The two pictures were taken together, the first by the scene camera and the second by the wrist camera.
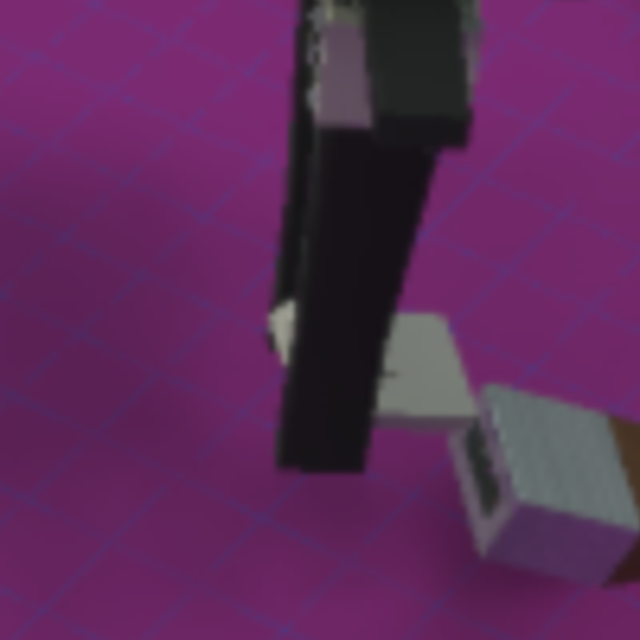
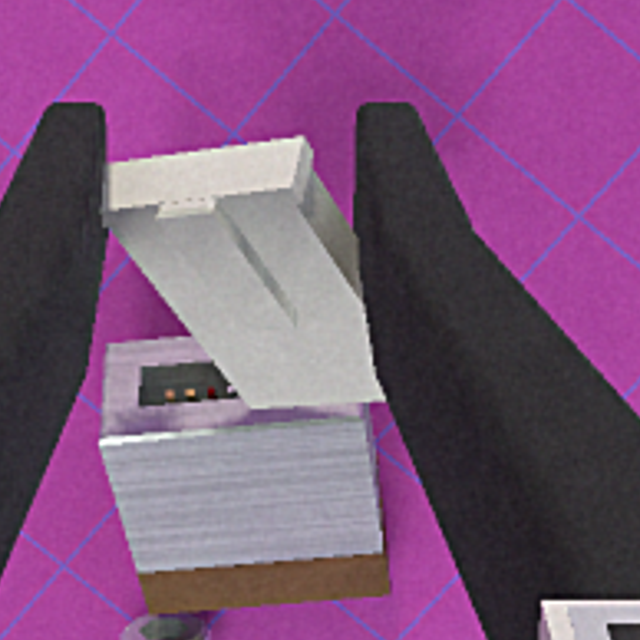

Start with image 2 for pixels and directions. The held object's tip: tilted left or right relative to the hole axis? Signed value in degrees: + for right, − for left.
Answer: 18
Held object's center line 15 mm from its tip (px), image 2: (271, 285)
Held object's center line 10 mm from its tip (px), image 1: (402, 371)

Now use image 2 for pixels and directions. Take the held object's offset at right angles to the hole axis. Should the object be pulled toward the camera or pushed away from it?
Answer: pushed
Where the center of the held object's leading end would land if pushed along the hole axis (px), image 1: (490, 383)
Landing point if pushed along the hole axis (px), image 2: (348, 428)
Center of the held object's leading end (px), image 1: (453, 373)

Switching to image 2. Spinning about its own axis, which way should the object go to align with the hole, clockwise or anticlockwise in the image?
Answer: It should go anticlockwise.

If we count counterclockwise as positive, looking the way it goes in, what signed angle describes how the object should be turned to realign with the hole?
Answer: 14°
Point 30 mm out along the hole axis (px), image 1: (302, 423)
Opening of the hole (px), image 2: (229, 378)
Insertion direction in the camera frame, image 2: [0.14, 0.75, 0.65]

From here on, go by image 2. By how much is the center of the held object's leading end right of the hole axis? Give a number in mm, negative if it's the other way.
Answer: 10.0

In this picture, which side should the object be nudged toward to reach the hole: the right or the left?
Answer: It should be nudged toward the left.
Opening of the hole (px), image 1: (482, 468)

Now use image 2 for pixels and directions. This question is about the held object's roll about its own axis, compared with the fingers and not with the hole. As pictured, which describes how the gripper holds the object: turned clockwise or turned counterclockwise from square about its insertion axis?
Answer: It's held turned clockwise from square.

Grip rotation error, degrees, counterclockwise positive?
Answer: -14°
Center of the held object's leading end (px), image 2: (341, 383)
